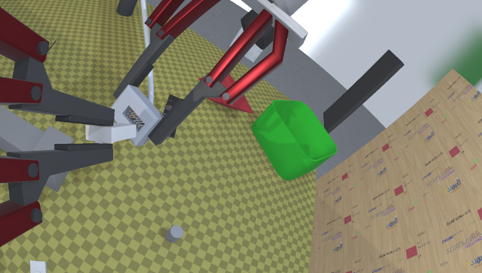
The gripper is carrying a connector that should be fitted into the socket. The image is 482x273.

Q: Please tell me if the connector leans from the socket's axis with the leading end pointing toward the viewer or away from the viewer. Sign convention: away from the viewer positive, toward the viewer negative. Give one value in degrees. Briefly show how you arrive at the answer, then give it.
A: If it were straight, the connector would be seen about 33° from end-on
It's seen about 37° from end-on
Its rear end leans 37 - 33 = 4° away from the viewer, so its leading end points toward the viewer
Answer: -4
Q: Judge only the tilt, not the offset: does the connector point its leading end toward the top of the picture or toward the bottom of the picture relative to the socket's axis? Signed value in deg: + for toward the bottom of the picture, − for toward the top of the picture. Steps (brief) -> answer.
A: Leading end at (124, 129)
20 mm back along its center line: (103, 133)
If it were straight, that would be at (105, 130)
The difference has a component of 2.7 px toward the bottom of the picture
At about 1.88 px/mm, that's 2.7 / 1.88 = 1.4 mm
Its rear end leans asin(1.4 / 20) = 4° that way, so its leading end points toward the top of the picture
Answer: -4
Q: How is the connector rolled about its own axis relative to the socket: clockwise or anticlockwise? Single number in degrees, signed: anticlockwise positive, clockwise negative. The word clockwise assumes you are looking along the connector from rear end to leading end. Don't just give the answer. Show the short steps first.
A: Across its leading end, its midline runs from (124, 135) to (124, 123)
Matched to the socket, that would run from (121, 133) to (127, 125)
So it's rolled about 41° anticlockwise
Answer: 41
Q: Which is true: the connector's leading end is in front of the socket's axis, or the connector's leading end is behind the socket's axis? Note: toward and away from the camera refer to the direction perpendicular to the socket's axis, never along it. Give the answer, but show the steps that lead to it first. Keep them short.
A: Leading end at (124, 129), socket at (133, 118)
Gap along the axis ≈ 15.9 mm
Pushed straight in, it lands at (137, 129)
Its miss has a component of 4.0 px toward the viewer
Scale that way ≈ 1.25 px/mm
Offset = 4.0 / 1.25 = 3.2 mm
Answer: In front
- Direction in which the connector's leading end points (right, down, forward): [0.14, -0.12, 0.98]
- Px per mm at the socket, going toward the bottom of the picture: 1.5
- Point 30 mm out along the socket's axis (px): (107, 117)
